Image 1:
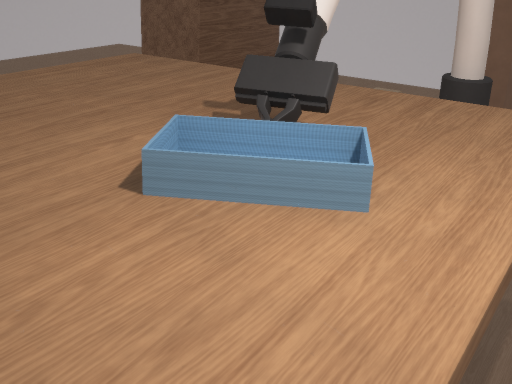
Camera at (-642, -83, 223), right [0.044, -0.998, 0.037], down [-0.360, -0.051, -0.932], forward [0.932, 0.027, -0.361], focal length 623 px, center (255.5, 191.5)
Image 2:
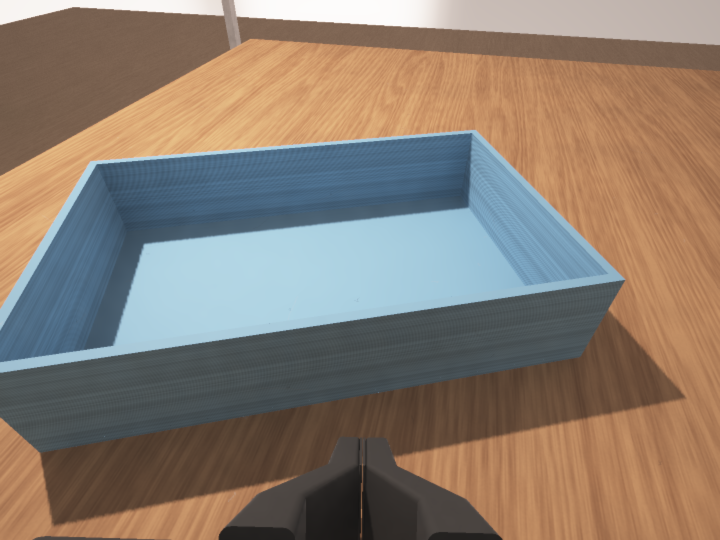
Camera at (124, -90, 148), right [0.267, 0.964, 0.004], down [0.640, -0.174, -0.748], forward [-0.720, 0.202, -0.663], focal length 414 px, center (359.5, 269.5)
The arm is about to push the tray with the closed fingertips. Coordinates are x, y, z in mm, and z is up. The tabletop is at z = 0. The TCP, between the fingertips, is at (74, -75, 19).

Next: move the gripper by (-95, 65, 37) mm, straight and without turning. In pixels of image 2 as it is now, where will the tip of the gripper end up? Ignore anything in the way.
(446, 184)

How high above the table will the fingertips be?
56 mm

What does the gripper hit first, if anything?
The tray
